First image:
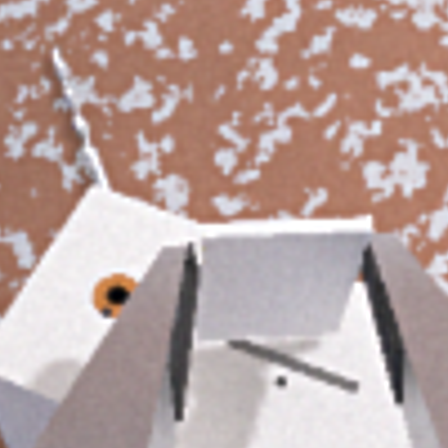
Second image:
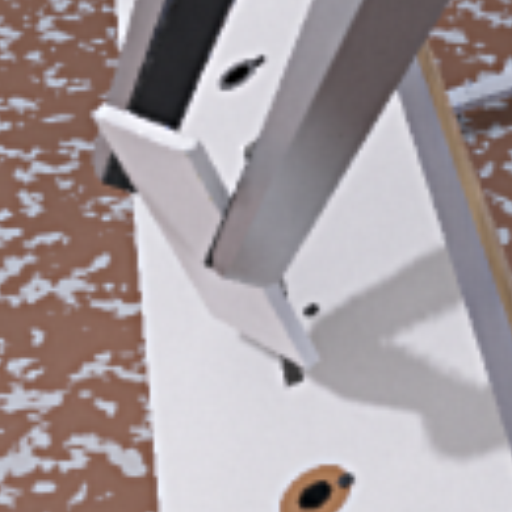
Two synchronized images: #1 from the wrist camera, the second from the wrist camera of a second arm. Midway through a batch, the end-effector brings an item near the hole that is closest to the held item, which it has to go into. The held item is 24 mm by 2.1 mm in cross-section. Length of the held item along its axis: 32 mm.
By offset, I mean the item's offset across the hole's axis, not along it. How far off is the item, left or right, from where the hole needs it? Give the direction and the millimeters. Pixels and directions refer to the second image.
2.9 mm left
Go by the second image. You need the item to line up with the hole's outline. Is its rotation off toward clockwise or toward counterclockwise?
It's off toward counterclockwise.
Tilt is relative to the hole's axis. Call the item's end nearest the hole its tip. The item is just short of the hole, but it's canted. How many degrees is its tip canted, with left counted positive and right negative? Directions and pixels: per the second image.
+3°
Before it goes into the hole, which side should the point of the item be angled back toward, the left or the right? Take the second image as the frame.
It should be angled back toward the right.
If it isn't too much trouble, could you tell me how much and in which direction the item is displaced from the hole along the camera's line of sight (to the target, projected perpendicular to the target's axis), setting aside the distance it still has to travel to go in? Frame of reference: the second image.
4.8 mm toward the camera
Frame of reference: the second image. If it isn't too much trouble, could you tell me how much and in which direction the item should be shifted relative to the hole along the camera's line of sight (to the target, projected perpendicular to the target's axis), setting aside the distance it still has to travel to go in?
4.8 mm away from the camera
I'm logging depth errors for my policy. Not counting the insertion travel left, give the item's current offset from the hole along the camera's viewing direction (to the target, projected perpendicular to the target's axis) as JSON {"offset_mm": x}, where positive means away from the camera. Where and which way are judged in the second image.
{"offset_mm": -4.8}
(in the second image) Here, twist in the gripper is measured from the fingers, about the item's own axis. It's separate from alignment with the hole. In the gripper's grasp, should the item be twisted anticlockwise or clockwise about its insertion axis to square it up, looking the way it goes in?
Clockwise
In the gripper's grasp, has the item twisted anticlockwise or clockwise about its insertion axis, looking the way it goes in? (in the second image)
Anticlockwise
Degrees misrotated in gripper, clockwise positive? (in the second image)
-4°
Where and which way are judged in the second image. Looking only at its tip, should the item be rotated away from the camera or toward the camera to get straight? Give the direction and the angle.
Away from the camera, 4°
